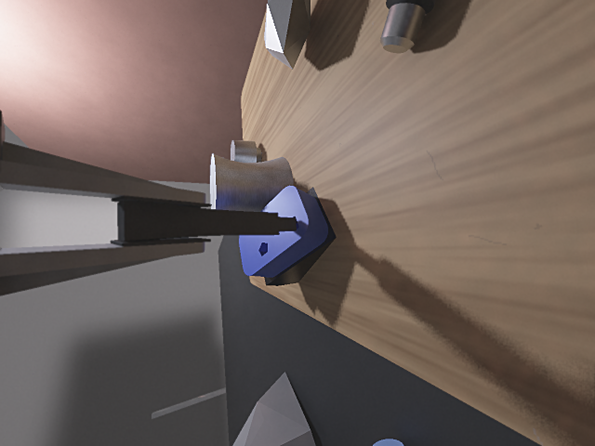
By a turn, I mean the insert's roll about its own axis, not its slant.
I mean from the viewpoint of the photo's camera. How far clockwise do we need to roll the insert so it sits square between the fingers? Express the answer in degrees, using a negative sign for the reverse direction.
+7
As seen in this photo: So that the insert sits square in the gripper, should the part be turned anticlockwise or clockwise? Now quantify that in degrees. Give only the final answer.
clockwise, 7°
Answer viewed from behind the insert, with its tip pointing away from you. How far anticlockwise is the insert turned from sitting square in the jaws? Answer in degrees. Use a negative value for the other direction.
+7
